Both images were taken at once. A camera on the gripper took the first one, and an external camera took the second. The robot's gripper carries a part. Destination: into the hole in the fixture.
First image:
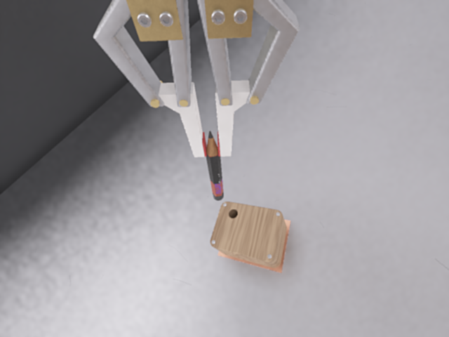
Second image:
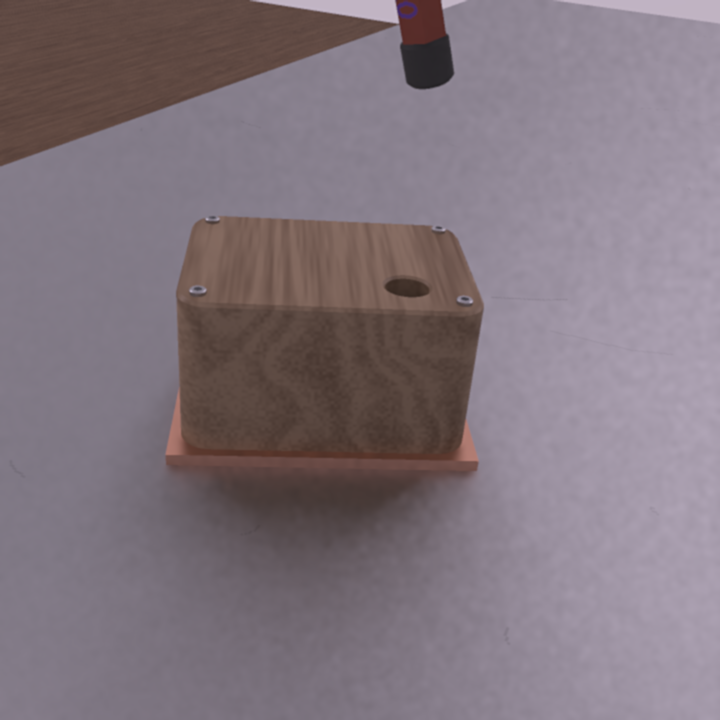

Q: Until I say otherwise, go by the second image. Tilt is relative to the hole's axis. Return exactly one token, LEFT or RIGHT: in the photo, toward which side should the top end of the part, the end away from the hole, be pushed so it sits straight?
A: RIGHT
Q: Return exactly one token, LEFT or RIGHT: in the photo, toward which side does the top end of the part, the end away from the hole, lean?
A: LEFT
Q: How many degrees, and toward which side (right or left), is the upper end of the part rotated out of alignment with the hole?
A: 15° to the left
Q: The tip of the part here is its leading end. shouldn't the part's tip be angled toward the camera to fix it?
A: yes
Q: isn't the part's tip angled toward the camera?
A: no
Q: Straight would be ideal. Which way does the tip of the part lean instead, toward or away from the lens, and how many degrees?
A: Away from the lens, 7°
